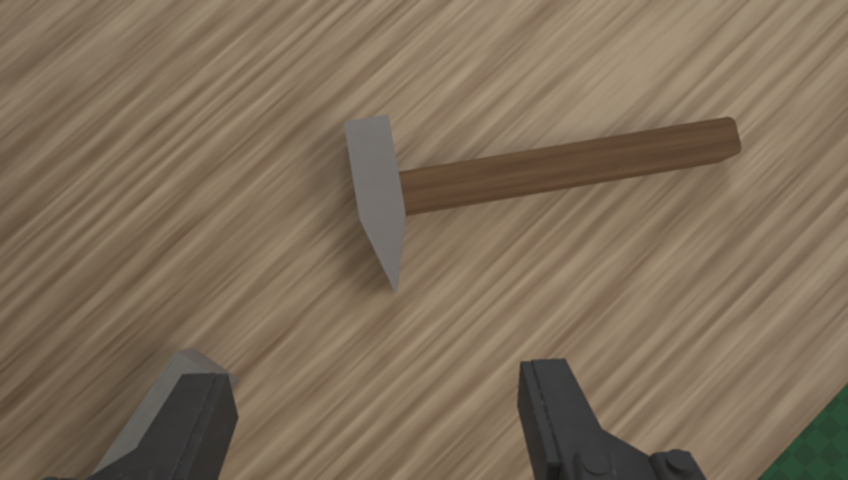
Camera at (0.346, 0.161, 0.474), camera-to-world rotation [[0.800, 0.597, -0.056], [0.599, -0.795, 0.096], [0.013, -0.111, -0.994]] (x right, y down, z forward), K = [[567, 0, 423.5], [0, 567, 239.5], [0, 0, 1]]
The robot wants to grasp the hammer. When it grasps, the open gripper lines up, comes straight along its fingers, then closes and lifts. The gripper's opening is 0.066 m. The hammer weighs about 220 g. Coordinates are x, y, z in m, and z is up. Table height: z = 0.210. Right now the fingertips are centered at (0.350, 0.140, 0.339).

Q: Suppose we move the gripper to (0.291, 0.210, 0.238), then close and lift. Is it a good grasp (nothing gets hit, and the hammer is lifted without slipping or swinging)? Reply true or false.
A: false

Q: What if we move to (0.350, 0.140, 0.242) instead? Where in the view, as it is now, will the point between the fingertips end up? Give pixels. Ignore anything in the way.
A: (393, 352)

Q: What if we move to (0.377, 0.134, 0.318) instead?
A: (449, 458)

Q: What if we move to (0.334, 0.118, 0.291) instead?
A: (303, 391)

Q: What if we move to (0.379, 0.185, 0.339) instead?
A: (590, 308)

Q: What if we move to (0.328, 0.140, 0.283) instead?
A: (335, 322)
